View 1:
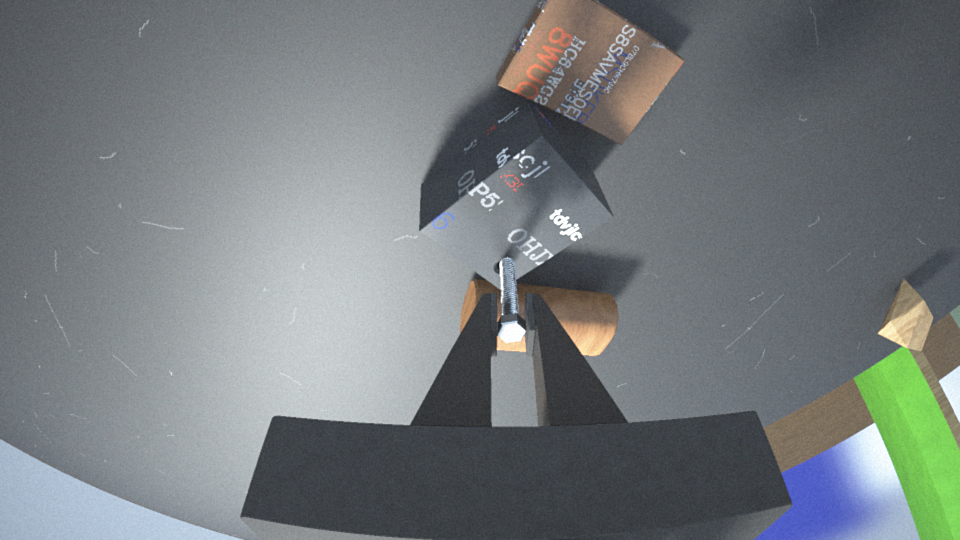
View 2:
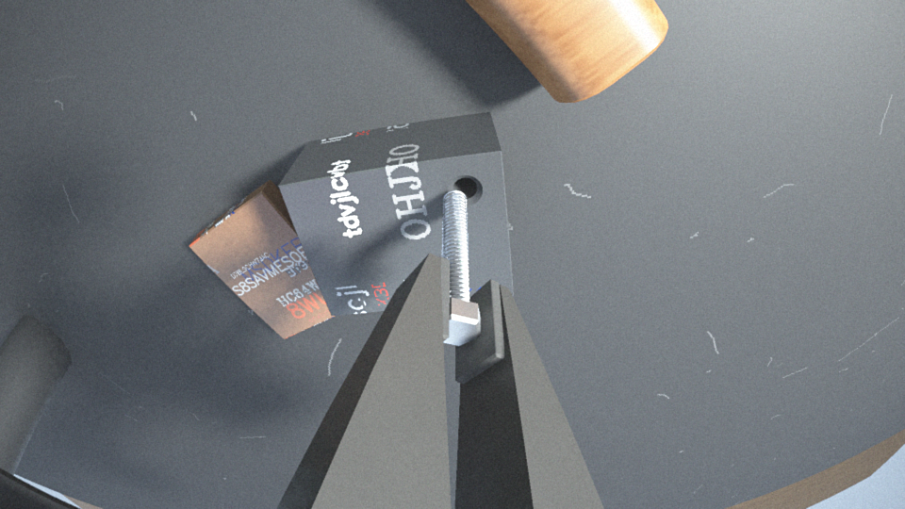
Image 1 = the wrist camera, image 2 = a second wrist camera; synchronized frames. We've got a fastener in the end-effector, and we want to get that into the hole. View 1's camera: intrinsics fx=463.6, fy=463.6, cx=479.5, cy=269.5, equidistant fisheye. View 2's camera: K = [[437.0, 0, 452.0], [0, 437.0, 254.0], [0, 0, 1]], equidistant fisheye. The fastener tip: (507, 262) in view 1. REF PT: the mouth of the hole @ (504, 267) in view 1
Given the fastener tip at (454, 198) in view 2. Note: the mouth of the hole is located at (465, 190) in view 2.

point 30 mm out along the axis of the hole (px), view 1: (513, 325)
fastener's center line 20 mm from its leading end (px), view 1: (509, 295)
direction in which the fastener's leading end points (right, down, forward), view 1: [0.01, -0.60, 0.80]
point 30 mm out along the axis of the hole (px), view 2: (471, 264)
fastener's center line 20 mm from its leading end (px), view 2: (455, 256)
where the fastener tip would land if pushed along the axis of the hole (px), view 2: (454, 197)
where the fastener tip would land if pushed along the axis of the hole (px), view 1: (507, 261)
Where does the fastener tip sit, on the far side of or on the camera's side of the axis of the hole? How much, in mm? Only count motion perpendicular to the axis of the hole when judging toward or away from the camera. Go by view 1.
camera's side, 3 mm
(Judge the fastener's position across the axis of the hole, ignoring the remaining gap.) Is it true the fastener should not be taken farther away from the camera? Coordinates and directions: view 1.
No
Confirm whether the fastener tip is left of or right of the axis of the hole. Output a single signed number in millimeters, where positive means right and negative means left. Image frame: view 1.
+2
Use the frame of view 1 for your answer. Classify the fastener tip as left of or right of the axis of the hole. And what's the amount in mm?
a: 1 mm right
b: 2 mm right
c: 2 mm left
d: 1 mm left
b
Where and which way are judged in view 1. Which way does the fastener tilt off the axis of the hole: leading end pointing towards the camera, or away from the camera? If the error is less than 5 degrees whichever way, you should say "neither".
away
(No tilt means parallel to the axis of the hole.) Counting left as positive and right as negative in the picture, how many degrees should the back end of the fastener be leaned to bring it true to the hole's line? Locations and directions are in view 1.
-3°
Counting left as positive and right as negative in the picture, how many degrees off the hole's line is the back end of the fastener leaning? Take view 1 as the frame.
3°
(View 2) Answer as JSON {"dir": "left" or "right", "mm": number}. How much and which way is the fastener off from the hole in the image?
{"dir": "left", "mm": 3}
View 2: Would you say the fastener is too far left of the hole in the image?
Yes
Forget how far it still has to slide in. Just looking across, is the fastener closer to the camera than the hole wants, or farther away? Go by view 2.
farther away
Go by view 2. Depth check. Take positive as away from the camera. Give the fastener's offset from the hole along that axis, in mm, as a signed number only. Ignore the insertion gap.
+2
